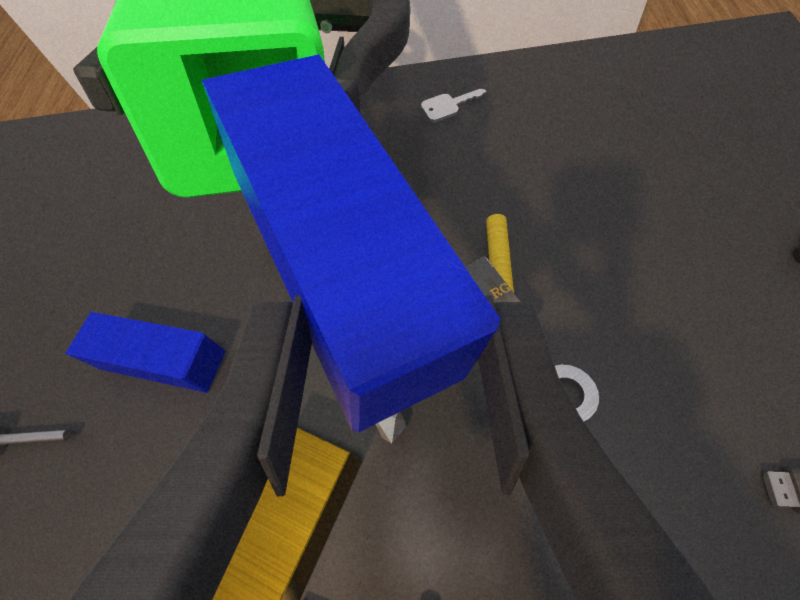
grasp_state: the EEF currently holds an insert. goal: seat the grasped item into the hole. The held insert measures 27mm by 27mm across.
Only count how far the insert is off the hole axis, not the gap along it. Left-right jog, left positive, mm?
4.4 mm
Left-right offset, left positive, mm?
-4.4 mm
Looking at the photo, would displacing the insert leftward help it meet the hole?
Yes
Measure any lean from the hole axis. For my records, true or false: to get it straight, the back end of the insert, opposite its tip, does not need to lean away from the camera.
True
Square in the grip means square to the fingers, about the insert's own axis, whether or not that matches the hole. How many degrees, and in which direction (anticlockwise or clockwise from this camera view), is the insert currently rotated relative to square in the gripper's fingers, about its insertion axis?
5°, clockwise
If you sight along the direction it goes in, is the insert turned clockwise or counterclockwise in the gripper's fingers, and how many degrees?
Clockwise, 5 degrees
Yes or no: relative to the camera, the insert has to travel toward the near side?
No
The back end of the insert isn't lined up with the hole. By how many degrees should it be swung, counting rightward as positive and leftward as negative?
-16°
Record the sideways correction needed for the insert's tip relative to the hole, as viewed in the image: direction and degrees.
Right, 16°
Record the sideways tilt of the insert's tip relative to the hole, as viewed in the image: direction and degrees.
Left, 16°
